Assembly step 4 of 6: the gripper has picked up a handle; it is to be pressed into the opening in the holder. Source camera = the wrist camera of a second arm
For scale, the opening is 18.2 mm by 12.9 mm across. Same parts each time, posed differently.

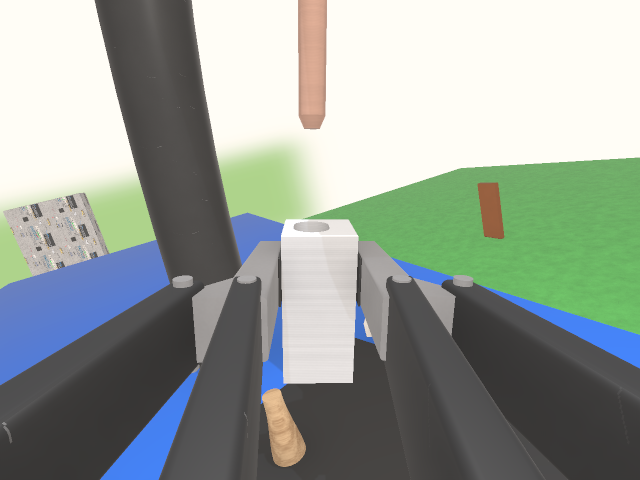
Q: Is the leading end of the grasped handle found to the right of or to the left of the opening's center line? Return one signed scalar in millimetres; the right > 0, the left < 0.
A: 0.0

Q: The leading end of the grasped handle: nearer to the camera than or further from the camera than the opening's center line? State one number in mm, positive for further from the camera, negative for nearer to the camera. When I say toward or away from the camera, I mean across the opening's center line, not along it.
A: 0.0

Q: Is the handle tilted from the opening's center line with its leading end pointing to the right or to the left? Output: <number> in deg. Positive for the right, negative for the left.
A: 0

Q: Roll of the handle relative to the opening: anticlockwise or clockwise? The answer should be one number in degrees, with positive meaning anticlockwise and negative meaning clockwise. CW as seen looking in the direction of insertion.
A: 0

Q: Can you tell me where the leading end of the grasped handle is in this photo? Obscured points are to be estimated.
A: (311, 128)

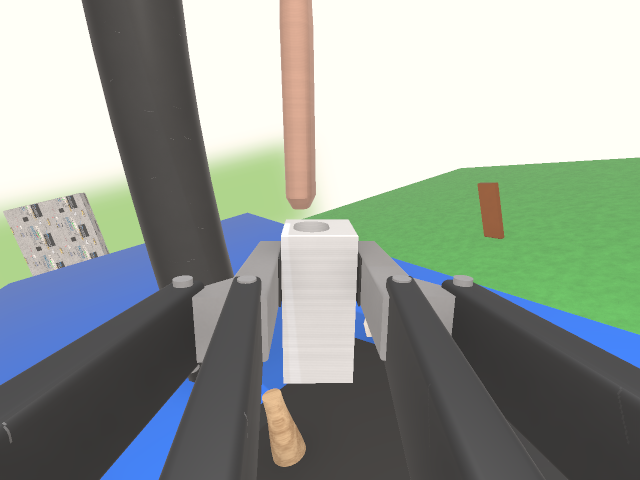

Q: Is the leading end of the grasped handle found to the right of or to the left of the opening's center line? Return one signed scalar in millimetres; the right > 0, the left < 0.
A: -3.5

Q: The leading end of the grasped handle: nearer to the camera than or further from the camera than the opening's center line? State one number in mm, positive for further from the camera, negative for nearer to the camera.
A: -3.1

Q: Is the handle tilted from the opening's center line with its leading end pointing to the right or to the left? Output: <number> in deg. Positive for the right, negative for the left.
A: +1

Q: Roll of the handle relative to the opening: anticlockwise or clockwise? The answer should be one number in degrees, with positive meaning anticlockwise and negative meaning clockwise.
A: -15

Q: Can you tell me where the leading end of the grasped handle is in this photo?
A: (301, 207)

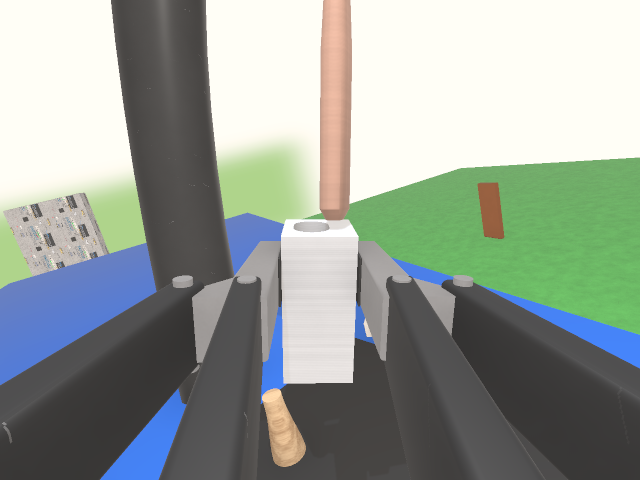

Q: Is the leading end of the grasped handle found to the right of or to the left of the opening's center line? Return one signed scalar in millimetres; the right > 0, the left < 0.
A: +8.4

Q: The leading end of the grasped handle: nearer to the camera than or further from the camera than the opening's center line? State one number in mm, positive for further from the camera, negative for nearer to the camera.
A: 0.0

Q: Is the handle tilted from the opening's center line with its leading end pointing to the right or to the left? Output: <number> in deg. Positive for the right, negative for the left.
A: 0

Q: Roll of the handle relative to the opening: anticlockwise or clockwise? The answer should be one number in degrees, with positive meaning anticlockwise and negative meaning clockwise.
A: -25

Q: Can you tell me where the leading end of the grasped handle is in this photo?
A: (334, 219)
